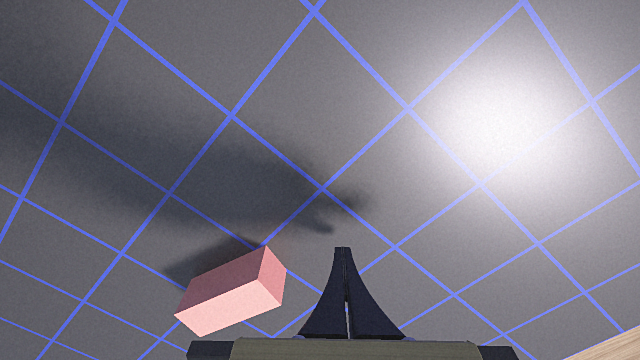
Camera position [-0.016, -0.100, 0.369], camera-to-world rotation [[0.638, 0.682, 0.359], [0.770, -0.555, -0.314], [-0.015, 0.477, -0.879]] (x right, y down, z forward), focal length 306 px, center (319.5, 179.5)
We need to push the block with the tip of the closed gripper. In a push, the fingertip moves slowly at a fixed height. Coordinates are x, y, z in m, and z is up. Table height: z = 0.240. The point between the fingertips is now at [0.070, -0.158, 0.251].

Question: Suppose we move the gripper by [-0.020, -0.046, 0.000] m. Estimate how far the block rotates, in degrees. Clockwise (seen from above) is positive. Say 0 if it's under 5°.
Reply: -14

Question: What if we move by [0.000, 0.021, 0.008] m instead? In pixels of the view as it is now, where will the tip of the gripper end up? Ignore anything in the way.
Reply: [380, 239]

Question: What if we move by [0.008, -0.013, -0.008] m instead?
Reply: [331, 259]

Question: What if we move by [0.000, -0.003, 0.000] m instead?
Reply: [338, 252]
